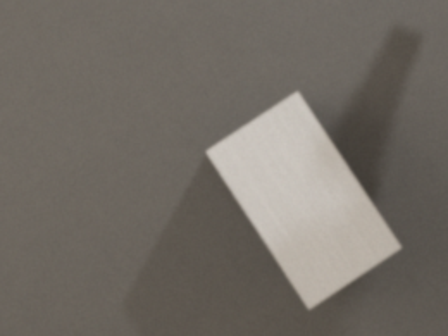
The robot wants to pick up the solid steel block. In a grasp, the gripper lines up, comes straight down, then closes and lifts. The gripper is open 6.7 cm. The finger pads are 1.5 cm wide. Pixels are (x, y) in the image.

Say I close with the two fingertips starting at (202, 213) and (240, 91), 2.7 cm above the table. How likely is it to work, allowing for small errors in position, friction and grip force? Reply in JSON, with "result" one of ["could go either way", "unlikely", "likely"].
{"result": "unlikely"}
